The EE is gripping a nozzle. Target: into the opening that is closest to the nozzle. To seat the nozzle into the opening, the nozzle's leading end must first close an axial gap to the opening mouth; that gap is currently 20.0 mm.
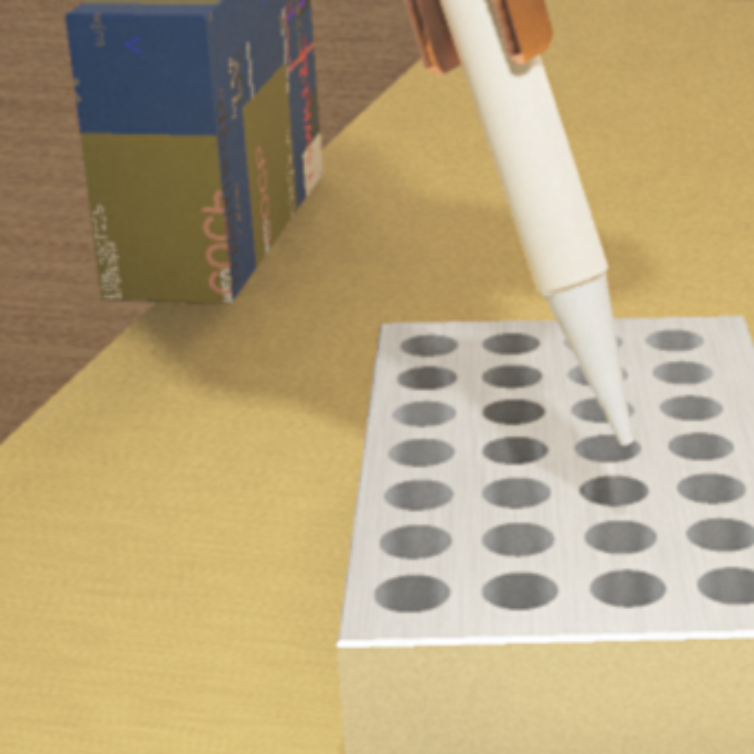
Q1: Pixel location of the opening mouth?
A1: x=620, y=537
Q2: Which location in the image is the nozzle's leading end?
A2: x=626, y=442
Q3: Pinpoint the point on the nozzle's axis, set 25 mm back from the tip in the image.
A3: x=583, y=313
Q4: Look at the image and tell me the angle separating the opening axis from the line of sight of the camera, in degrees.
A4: 62
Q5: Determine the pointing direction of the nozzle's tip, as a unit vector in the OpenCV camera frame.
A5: [0.31, 0.92, 0.24]
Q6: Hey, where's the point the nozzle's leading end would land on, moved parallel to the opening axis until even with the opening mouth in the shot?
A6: x=625, y=539
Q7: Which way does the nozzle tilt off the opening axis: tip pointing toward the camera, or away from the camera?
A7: Toward
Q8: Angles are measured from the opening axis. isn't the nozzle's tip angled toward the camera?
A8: yes
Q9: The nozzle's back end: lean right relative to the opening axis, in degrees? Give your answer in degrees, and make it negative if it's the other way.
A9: -18
